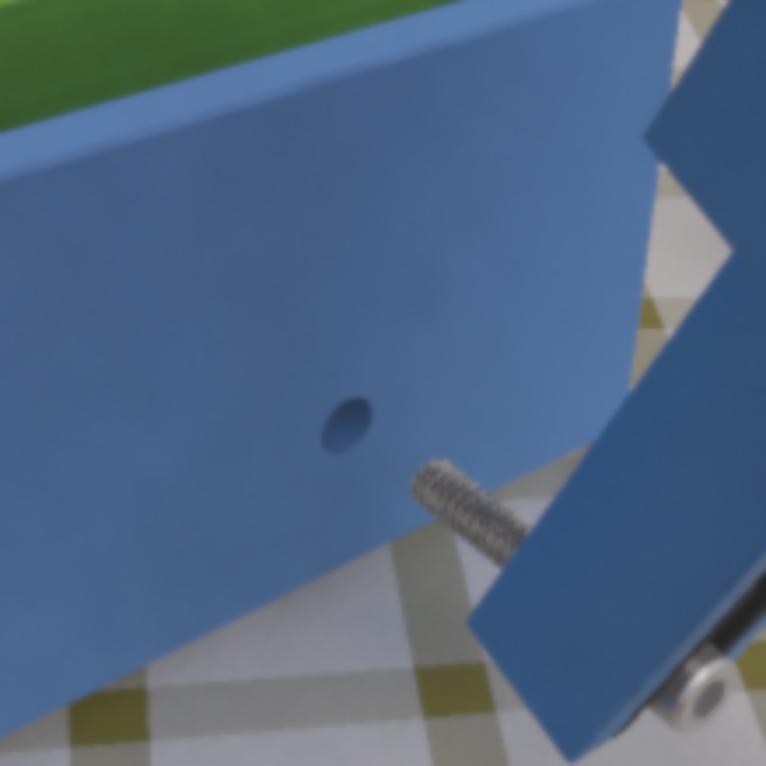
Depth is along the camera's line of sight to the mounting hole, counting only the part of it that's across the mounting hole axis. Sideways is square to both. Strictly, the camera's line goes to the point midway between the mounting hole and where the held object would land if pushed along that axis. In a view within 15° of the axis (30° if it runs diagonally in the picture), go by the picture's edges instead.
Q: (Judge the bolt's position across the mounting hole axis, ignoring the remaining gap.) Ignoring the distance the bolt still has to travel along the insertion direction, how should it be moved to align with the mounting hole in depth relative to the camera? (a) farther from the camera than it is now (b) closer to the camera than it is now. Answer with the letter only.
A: b

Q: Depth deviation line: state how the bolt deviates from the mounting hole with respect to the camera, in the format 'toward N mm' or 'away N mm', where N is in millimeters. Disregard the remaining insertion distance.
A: away 1.4 mm

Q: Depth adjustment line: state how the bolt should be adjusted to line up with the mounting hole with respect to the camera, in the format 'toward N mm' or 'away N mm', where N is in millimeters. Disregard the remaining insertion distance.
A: toward 1.4 mm
